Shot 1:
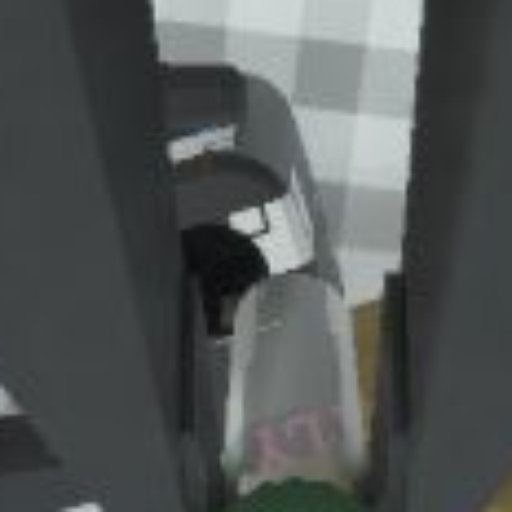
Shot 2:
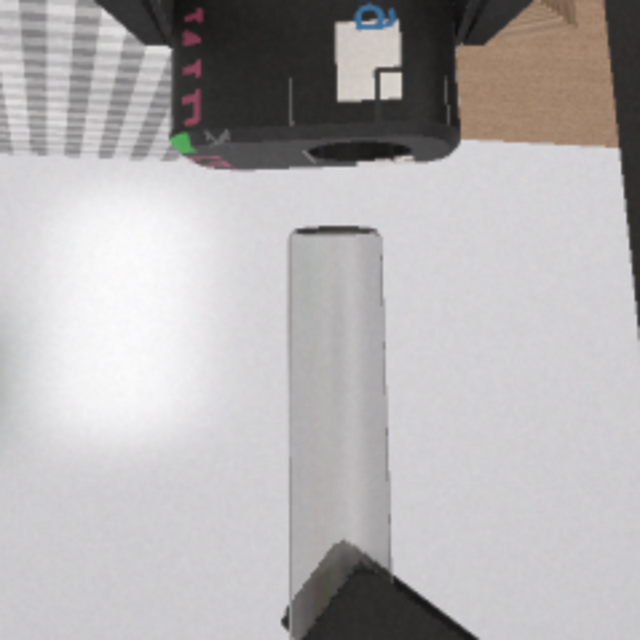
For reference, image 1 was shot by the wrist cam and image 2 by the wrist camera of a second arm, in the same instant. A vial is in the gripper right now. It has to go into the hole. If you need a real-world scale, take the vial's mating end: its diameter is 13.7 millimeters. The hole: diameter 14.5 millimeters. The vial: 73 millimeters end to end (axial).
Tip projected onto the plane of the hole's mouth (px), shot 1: (292, 299)
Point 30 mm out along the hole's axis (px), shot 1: (201, 372)
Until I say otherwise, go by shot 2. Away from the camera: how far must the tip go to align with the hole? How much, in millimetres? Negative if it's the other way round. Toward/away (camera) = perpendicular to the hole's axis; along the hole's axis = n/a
-9.2
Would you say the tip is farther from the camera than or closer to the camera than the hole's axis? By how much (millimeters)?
9.2 mm farther
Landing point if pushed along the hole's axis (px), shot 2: (333, 164)
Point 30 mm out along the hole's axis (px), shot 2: (365, 378)
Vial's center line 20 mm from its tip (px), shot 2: (337, 375)
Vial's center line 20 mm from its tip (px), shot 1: (293, 391)
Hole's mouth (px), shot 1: (212, 281)
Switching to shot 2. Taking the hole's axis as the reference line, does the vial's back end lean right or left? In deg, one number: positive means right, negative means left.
0
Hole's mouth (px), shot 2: (359, 151)
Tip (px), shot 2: (334, 231)
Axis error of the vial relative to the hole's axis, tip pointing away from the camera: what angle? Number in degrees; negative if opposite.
0
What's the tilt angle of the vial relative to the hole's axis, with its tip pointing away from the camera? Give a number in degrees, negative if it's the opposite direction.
0
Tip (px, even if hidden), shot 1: (292, 326)
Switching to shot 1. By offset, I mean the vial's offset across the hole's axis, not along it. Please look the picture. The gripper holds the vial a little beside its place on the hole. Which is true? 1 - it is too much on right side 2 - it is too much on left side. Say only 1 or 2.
1
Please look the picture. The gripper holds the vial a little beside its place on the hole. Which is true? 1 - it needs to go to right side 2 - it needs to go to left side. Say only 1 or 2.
2
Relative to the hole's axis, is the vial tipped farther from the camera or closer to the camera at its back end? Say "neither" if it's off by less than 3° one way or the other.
neither
